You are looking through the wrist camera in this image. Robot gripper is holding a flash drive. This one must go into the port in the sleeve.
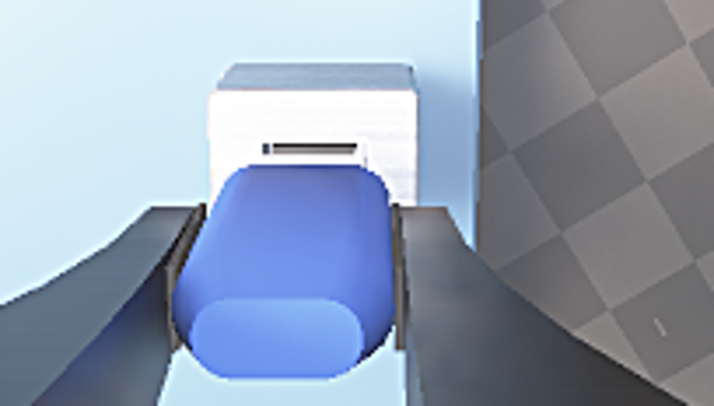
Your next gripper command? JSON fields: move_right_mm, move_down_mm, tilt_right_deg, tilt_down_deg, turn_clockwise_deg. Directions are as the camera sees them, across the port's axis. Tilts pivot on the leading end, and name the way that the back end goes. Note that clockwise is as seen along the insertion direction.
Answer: {"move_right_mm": 0.0, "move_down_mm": 0.0, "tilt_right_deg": 0, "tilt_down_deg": 0, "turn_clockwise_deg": 0}
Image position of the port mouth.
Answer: [314, 161]
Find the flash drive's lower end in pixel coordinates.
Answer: [310, 175]
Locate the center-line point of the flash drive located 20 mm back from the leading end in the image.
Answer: [300, 227]
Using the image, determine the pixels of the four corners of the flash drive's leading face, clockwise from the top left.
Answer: [256, 155], [364, 155], [364, 194], [257, 194]
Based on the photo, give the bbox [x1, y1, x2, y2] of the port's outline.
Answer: [260, 141, 366, 181]
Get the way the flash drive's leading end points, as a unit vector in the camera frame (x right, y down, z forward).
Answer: [0.00, -0.30, 0.96]
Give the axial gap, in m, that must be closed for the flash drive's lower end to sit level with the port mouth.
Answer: Can't tell exactly when looking along the axis: probably 0.000 to 0.012 m. A side view would help.
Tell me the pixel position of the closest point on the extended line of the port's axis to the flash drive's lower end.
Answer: [311, 174]
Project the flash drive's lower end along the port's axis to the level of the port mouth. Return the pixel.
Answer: [313, 161]
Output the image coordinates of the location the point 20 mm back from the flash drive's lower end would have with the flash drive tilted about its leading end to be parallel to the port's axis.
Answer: [300, 227]
